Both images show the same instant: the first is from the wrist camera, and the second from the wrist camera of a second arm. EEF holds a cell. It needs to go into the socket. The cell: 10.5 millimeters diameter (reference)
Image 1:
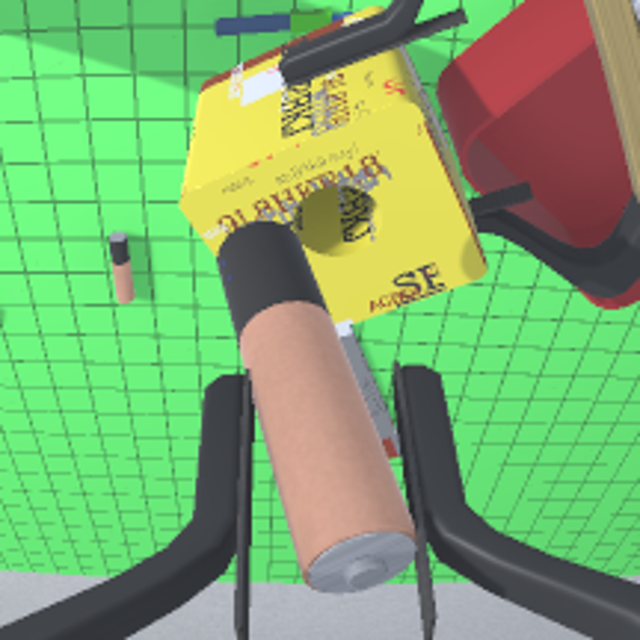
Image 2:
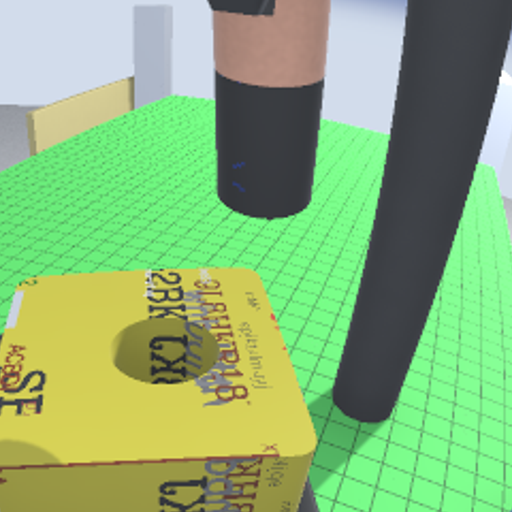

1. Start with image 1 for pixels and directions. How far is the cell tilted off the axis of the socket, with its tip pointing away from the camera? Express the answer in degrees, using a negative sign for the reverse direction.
1.2

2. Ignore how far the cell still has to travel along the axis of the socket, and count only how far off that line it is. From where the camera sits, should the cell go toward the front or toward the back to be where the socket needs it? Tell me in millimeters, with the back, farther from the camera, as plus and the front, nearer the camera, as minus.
+7.9 mm

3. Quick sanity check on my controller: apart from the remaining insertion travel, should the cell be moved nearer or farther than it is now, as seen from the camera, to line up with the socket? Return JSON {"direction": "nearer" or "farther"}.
{"direction": "farther"}

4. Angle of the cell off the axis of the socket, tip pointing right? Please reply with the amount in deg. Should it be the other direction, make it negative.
-12.4

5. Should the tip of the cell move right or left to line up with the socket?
Right

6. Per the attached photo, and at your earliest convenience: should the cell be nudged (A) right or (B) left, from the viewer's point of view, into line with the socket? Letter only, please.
A
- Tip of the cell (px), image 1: [258, 254]
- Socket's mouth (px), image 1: [337, 222]
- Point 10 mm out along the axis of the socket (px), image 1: [341, 265]
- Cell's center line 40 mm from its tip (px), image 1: [350, 527]
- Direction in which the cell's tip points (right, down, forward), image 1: [-0.24, -0.71, 0.66]
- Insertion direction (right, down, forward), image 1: [-0.03, -0.75, 0.66]
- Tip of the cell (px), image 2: [263, 194]
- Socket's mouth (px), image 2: [164, 348]
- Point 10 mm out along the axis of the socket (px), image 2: [163, 274]
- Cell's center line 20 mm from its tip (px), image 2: [270, 24]
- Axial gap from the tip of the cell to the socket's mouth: 16.6 mm
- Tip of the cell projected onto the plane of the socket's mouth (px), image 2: [252, 315]
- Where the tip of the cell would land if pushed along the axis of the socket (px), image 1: [261, 179]

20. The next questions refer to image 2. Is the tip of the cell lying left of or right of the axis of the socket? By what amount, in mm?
Right, 10.4 mm
